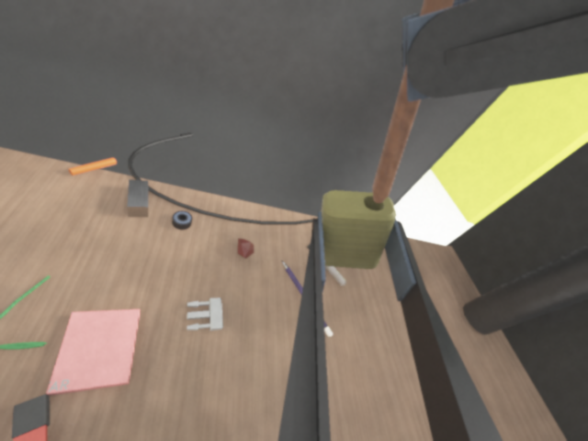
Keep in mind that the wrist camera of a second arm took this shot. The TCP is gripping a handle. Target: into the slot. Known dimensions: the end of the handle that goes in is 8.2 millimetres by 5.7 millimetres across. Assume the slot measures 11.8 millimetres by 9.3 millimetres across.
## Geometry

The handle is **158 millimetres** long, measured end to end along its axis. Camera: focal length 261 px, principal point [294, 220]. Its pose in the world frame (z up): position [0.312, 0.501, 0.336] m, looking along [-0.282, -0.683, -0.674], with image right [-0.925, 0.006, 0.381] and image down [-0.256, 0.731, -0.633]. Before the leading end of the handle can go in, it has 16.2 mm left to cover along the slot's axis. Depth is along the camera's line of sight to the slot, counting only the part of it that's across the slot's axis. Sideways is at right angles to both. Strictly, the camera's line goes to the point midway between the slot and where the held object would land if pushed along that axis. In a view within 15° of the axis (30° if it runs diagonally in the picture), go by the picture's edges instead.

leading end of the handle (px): [378, 199]
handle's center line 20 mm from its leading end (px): [392, 151]
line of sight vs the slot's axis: 55°
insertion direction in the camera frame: [-0.03, 0.75, 0.66]
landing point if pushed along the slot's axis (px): [368, 229]
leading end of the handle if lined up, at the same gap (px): [382, 173]
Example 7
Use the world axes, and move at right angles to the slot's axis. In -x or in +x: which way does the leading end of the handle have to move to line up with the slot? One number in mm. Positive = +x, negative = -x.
-7
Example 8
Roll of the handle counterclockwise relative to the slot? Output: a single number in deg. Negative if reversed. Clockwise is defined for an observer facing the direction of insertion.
0
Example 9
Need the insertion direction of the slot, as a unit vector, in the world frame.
[-0.35, 0.10, -0.93]
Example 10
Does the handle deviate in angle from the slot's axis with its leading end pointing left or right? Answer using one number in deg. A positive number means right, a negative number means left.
0
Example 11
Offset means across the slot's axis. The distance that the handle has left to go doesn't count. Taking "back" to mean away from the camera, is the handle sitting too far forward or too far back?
too far forward
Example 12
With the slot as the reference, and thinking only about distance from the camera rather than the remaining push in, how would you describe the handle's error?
Closer to the camera than the target
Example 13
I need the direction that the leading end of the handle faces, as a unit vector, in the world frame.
[-0.35, 0.10, -0.93]
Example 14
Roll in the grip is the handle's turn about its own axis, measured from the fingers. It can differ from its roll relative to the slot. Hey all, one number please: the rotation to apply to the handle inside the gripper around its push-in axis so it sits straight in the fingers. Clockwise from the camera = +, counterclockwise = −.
8°
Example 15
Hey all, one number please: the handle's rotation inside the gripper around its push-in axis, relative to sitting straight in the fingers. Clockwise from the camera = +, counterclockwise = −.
-8°
